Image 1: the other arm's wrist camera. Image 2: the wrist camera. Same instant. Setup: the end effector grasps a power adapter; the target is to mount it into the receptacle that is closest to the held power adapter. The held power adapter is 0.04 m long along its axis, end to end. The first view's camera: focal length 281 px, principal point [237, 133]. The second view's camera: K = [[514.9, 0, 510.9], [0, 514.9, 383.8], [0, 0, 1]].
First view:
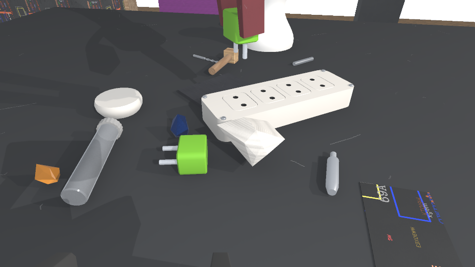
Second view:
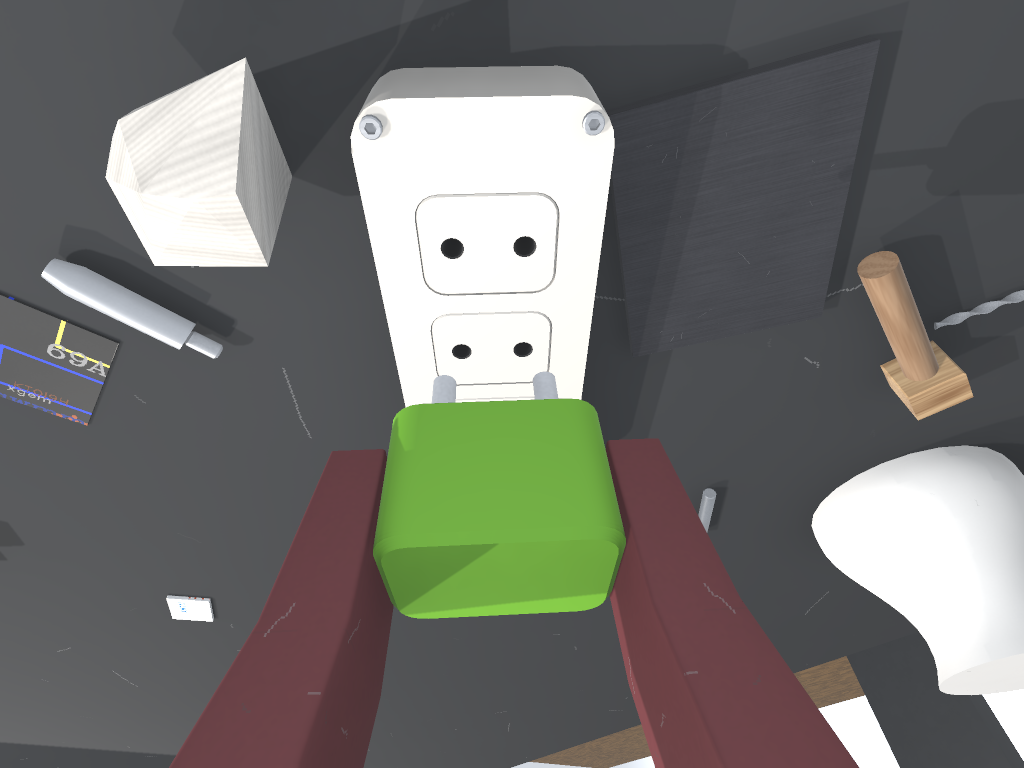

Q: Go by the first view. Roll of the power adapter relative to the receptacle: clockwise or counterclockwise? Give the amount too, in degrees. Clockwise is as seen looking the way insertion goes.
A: 0°
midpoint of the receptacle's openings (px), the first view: [239, 101]
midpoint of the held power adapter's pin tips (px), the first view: [240, 55]
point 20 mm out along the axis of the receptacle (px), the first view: [239, 83]
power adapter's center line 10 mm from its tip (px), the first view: [240, 45]
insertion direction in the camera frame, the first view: [-0.01, 0.82, 0.58]
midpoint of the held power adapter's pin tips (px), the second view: [494, 379]
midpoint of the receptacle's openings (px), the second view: [488, 247]
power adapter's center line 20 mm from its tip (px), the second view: [497, 463]
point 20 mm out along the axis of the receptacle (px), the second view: [490, 290]
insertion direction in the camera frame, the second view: [-0.05, -0.70, 0.72]
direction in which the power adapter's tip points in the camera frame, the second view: [-0.05, -0.69, 0.72]
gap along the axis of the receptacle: 50.1 mm
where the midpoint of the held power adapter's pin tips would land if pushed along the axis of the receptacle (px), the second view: [489, 247]
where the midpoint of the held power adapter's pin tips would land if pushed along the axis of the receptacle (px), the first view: [239, 100]
